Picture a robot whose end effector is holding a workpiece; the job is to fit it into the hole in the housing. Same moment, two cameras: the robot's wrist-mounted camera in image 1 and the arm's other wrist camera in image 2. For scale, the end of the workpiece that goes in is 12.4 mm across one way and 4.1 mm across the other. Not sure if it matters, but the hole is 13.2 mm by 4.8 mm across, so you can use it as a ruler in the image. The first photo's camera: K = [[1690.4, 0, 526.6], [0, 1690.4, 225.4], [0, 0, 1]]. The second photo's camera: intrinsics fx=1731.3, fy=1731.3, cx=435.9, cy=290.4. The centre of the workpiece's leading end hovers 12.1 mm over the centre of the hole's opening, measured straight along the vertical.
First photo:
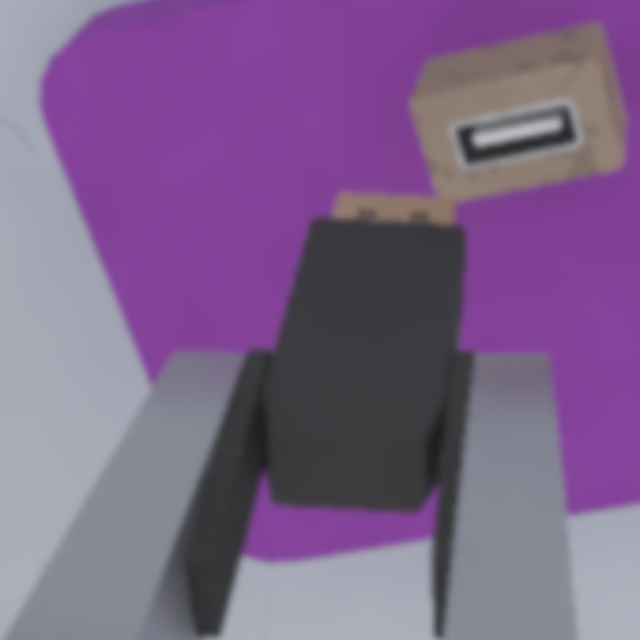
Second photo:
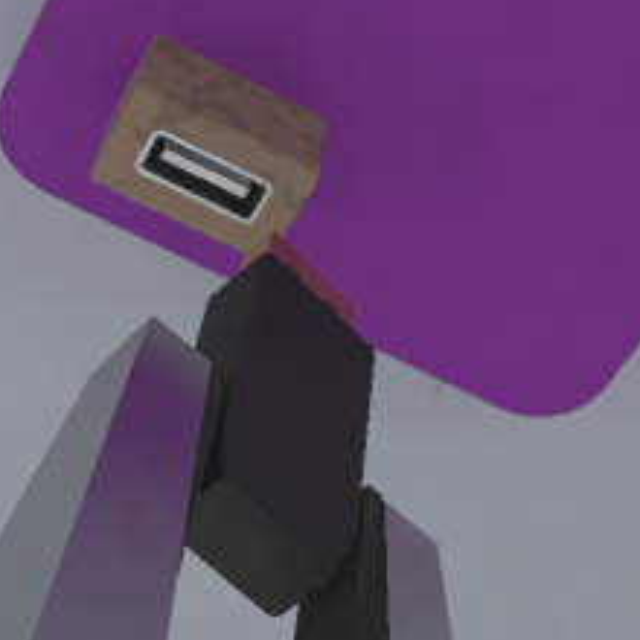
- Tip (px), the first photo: x=396, y=211
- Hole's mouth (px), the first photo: x=516, y=135
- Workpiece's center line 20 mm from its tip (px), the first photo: x=378, y=308
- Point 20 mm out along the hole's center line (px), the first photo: x=499, y=211
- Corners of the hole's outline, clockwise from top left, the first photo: x=453, y=127, x=568, y=103, x=579, y=142, x=465, y=166
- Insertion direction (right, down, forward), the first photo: [0.08, -0.44, 0.90]
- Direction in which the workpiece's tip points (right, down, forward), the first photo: [0.02, -0.48, 0.88]
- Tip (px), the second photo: x=301, y=279
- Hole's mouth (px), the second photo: x=204, y=177
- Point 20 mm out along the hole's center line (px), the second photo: x=179, y=275
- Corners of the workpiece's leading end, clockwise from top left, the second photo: x=245, y=251, x=273, y=228, x=356, y=306, x=328, y=329
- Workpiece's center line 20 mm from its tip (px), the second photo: x=282, y=379
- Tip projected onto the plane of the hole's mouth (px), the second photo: x=310, y=220
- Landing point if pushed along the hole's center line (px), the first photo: x=412, y=165
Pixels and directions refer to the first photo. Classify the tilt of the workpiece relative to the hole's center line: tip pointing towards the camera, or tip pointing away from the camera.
Towards
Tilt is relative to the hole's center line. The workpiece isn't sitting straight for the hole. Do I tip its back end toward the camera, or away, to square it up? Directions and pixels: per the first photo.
Toward
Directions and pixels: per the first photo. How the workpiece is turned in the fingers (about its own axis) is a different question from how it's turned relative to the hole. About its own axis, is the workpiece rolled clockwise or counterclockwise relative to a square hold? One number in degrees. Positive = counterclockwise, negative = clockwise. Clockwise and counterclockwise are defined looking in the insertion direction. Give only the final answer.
-3.4
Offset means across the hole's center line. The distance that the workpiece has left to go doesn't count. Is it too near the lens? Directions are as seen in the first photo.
No
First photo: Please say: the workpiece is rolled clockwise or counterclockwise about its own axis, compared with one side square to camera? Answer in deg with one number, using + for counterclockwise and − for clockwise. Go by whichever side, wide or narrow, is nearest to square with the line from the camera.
8.7
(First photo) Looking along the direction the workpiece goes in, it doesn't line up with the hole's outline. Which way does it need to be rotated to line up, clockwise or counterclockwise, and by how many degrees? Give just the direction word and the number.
counterclockwise 17.6
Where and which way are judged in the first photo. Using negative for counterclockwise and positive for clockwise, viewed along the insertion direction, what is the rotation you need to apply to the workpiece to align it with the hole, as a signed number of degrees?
-17.6°
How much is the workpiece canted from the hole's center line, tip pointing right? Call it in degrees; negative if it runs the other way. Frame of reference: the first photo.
-4.0
